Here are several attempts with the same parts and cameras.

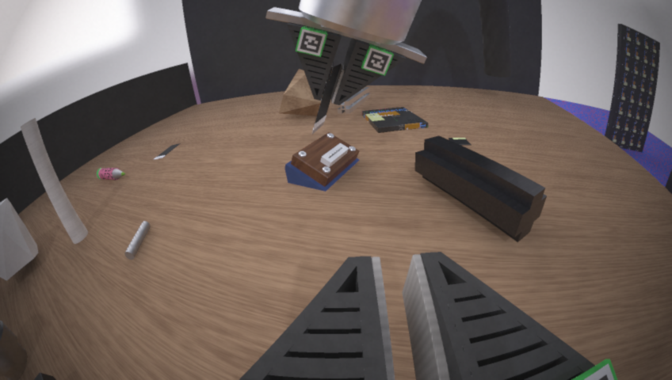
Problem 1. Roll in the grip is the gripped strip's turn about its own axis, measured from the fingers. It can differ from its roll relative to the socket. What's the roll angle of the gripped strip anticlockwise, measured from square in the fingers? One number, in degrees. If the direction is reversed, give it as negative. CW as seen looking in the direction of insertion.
-24
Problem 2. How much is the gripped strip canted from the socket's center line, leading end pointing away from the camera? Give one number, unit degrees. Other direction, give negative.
0

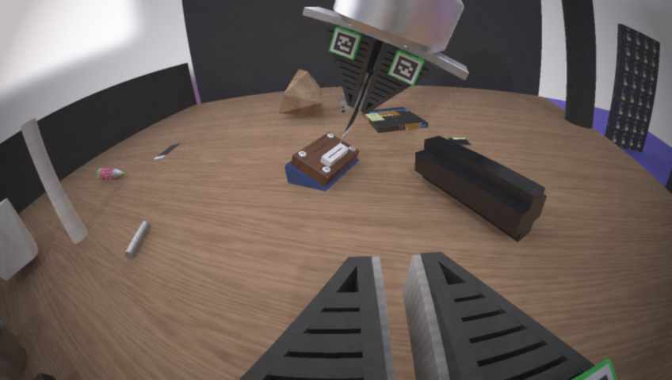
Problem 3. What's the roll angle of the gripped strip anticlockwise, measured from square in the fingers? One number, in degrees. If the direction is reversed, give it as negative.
0
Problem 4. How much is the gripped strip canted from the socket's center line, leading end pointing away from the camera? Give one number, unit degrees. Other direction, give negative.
-4

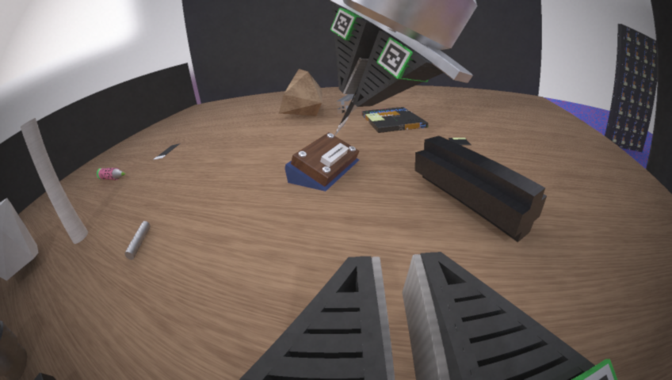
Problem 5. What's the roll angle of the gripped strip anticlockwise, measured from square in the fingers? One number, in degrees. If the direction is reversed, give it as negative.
+30
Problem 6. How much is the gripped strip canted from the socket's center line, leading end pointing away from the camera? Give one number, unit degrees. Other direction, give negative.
+2

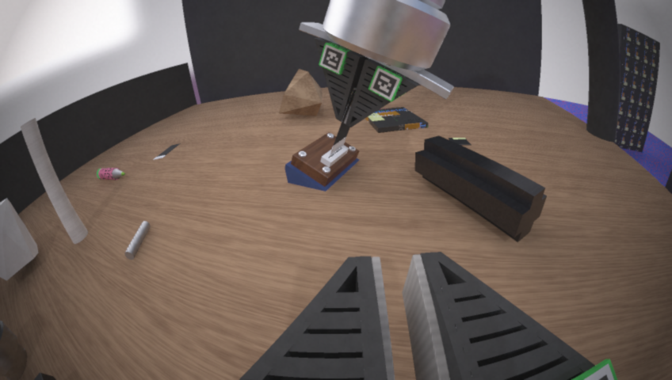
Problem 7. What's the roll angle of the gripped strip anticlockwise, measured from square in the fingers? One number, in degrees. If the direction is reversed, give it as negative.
0
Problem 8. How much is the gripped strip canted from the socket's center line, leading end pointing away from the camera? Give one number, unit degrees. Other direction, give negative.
0

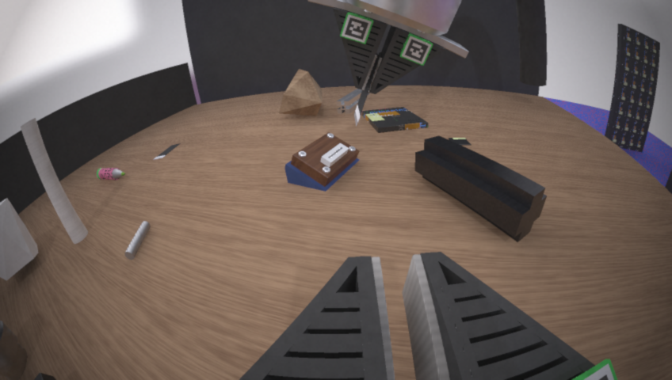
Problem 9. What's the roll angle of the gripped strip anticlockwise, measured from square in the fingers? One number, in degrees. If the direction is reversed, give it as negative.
+7
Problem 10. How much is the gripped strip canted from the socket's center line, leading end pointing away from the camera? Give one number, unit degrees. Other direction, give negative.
-2
